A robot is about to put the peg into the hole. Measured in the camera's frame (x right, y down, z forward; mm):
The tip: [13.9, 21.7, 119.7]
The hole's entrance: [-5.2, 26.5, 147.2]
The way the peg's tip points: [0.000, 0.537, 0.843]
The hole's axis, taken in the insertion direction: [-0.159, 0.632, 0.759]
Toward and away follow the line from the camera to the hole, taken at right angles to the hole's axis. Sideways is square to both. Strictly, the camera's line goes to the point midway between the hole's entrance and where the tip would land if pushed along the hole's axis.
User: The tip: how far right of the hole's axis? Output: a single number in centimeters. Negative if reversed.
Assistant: 1.87
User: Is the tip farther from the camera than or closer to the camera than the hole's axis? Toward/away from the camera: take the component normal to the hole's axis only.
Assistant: closer
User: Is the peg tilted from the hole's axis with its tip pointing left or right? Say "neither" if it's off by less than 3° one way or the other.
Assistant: right
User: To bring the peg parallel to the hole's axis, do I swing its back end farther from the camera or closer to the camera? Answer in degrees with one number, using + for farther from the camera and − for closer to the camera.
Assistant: 10
